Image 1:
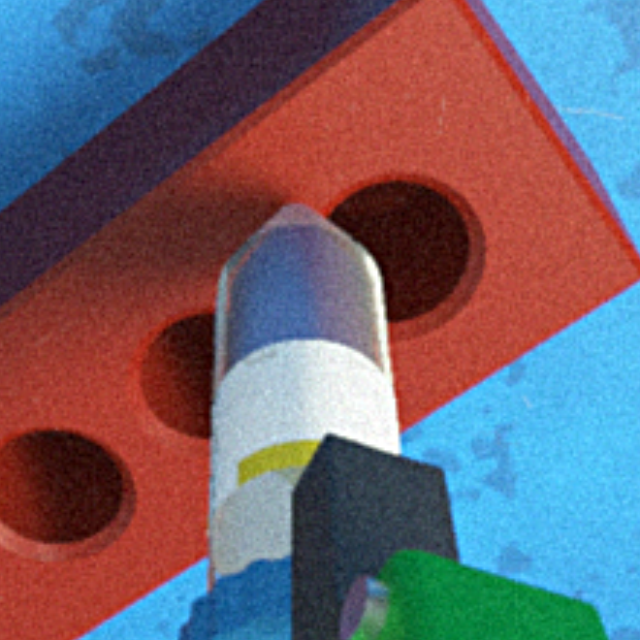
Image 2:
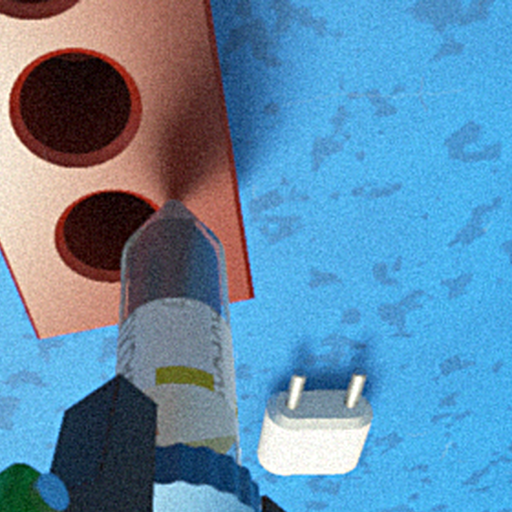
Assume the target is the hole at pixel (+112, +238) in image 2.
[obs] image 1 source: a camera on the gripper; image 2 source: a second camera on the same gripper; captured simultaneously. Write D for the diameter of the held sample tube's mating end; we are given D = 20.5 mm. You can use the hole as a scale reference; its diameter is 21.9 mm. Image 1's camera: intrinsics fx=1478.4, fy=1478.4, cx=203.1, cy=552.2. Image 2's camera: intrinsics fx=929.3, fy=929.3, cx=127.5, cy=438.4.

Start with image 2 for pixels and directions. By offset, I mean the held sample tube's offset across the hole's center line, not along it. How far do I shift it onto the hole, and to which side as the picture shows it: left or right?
13.4 mm to the left
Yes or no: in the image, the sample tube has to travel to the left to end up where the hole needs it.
Yes
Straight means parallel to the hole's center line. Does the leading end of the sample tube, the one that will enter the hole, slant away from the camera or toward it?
away
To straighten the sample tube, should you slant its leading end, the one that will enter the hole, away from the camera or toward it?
toward
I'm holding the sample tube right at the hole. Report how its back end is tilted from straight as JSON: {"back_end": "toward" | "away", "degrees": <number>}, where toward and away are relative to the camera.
{"back_end": "toward", "degrees": 4.6}
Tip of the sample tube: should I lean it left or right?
Left.
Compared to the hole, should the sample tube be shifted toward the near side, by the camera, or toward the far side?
Toward the far side, 8.1 mm.
